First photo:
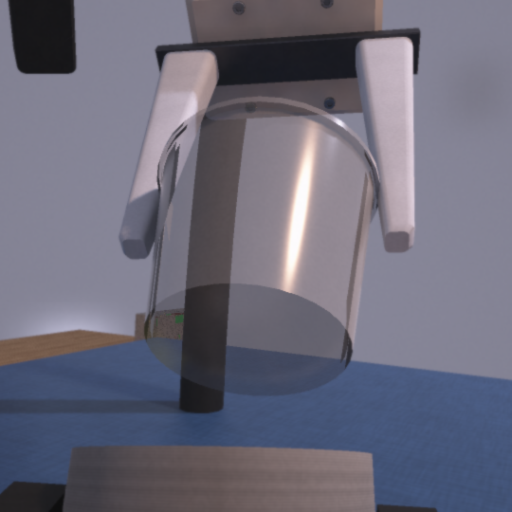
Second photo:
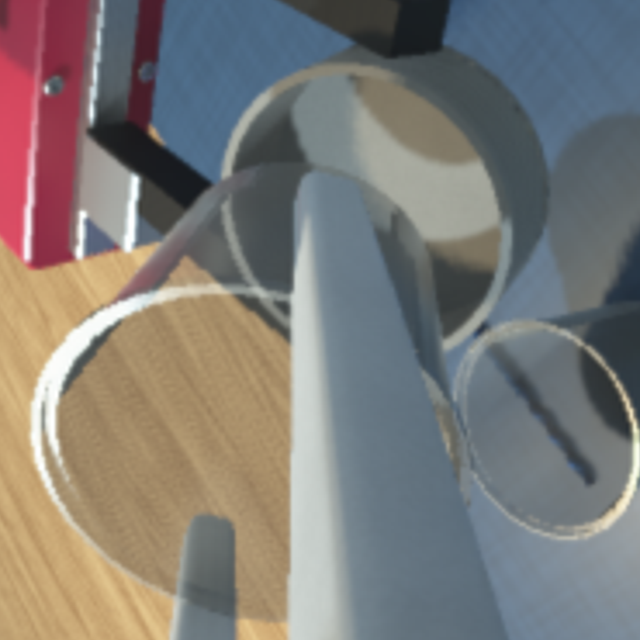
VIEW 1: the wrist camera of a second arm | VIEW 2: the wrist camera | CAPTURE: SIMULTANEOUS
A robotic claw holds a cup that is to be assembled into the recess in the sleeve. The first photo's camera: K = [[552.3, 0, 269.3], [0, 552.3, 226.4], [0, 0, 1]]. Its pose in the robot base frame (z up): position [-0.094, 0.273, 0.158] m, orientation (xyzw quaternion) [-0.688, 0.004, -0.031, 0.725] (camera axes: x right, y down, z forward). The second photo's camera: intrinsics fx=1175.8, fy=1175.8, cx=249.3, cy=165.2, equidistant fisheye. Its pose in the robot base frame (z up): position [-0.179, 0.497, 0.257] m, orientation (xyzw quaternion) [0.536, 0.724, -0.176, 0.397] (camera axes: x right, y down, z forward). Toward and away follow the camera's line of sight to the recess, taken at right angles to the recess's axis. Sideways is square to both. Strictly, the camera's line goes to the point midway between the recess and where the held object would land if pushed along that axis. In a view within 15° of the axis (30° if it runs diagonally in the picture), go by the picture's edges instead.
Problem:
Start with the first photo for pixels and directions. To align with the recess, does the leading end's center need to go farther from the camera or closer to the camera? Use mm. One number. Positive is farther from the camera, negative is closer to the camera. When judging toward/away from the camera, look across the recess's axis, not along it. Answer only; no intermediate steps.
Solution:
0.6
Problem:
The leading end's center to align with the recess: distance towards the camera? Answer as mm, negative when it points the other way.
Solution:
-0.6
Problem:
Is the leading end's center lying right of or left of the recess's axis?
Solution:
Right
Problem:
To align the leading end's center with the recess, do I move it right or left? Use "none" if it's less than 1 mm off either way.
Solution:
Left
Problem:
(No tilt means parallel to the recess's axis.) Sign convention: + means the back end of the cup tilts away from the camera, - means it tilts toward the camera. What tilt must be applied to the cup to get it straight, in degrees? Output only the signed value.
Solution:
-19
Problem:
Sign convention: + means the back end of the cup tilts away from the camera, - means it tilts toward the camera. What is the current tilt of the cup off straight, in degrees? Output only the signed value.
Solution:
+19
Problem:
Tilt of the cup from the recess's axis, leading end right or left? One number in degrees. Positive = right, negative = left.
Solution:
-5
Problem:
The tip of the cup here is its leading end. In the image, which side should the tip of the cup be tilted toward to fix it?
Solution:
Right
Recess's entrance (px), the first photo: [224, 452]
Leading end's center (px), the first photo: [247, 347]
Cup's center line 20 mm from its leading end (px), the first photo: [257, 269]
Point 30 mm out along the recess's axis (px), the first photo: [231, 296]
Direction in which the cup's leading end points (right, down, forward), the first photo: [-0.09, 0.73, -0.68]
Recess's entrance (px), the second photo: [358, 220]
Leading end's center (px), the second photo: [300, 280]
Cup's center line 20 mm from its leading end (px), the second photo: [279, 354]
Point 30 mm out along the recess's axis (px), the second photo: [275, 286]
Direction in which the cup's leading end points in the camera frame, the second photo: [0.19, -0.45, 0.88]
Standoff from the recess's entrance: 19.5 mm
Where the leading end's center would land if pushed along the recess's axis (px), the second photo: [352, 238]
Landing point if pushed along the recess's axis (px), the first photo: [244, 452]
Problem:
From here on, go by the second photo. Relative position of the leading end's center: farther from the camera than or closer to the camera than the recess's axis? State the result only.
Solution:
Farther
